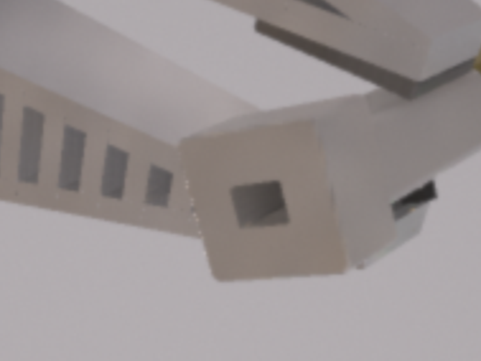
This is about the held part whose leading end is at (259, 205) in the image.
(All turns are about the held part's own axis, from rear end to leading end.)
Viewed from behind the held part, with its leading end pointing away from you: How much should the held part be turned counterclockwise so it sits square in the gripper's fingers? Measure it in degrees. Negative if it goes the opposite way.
31
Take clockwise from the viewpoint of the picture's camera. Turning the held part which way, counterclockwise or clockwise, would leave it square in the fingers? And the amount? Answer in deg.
clockwise, 31 deg
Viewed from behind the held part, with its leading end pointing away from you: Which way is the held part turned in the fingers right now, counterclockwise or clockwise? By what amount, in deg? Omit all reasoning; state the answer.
clockwise, 31 deg
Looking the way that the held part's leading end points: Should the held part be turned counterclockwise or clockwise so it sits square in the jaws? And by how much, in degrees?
counterclockwise, 31 deg
